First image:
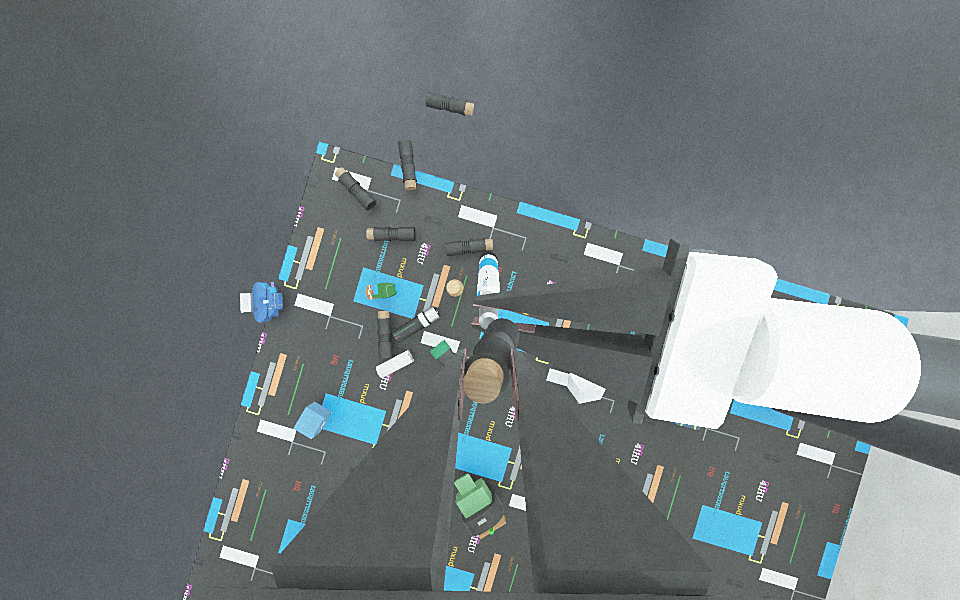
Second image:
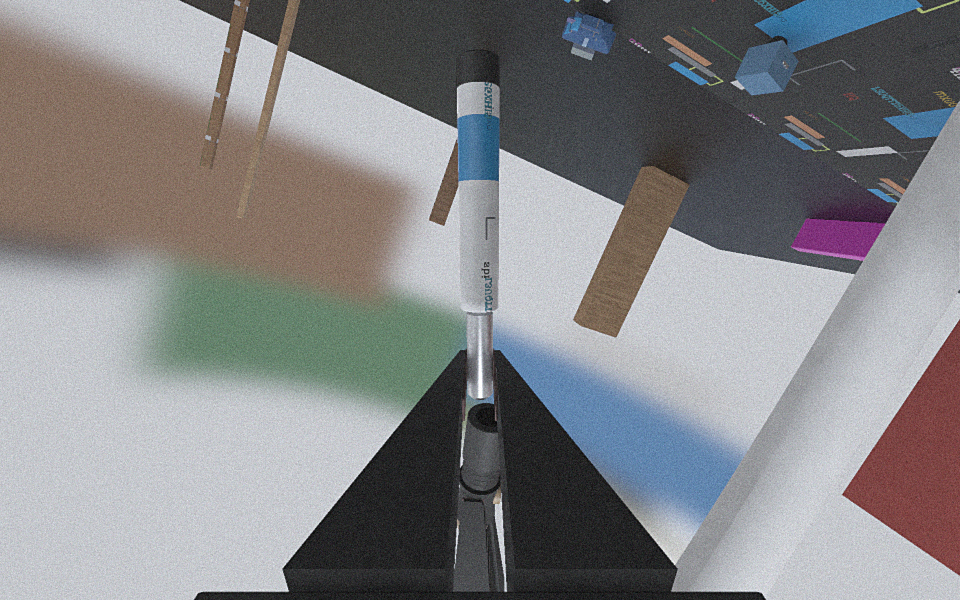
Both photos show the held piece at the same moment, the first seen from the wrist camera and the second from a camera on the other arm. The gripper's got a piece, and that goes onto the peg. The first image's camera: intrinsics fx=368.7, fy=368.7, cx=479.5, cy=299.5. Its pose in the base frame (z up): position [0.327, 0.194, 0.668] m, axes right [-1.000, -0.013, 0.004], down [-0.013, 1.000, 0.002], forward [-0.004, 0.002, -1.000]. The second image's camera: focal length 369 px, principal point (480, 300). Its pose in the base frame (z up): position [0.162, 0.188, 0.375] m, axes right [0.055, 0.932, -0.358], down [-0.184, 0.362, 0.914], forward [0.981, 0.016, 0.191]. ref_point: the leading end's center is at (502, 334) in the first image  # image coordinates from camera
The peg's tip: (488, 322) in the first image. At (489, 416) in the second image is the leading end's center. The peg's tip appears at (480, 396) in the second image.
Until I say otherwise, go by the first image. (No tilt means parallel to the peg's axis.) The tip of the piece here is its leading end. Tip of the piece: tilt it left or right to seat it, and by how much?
Left by 9°
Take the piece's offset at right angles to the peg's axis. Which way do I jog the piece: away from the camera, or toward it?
toward
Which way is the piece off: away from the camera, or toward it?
away
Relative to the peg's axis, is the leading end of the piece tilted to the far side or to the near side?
Far side
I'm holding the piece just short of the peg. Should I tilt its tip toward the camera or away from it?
Toward the camera.
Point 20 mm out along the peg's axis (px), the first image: (488, 338)
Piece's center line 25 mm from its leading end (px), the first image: (496, 349)
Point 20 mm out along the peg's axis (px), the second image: (480, 435)
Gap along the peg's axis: 5.6 mm
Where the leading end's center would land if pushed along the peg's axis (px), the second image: (489, 405)
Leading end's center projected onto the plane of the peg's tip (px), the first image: (502, 330)
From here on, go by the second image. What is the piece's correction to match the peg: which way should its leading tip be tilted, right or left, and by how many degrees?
Left, 7 degrees
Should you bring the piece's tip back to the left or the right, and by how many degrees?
The left, 7°
